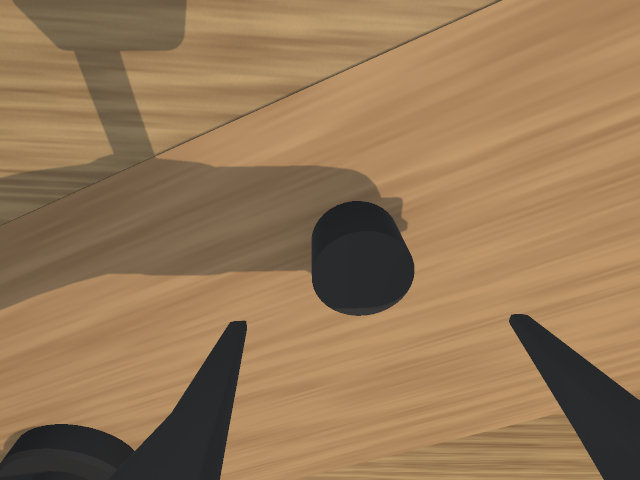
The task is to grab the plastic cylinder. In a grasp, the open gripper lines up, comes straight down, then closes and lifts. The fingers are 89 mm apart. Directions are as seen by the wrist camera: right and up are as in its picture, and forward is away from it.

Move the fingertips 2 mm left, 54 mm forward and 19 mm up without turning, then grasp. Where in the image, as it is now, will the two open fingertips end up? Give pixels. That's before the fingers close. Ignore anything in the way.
(266, 259) and (446, 255)

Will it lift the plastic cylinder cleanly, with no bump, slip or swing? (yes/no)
yes
